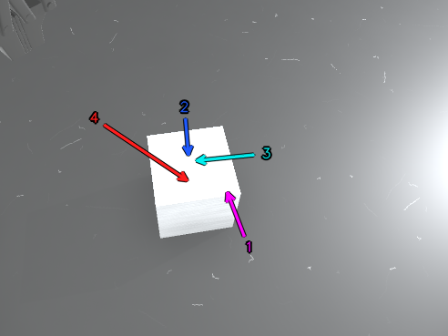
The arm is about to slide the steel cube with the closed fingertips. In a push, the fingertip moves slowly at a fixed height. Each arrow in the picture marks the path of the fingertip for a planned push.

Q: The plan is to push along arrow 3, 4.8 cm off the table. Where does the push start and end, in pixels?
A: From (253, 154) to (197, 160)

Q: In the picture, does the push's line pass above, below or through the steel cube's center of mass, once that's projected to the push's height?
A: Above it

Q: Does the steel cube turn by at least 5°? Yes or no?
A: Yes
